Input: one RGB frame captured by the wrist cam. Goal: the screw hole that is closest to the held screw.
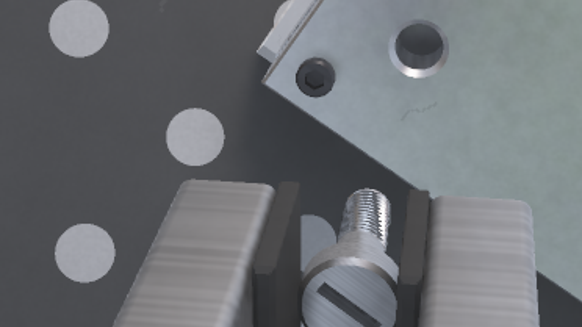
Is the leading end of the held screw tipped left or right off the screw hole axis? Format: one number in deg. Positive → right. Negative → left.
-1
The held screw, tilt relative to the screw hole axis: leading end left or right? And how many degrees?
Left, 1 degree
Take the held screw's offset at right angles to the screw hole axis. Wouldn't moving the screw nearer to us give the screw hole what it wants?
Yes
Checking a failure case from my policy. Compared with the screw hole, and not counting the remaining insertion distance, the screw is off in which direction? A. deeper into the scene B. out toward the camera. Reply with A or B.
A
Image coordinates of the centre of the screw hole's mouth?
[418, 48]
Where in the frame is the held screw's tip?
[368, 209]
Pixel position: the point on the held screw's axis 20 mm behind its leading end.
[350, 303]
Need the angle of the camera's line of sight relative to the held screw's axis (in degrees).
25 degrees
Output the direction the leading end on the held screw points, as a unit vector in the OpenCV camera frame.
[0.10, -0.35, 0.93]
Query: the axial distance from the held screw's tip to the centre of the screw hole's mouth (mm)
40.4 mm
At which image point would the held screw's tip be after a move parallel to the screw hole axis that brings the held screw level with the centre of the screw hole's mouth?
[395, 84]
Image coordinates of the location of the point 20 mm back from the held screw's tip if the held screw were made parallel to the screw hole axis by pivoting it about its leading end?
[347, 302]
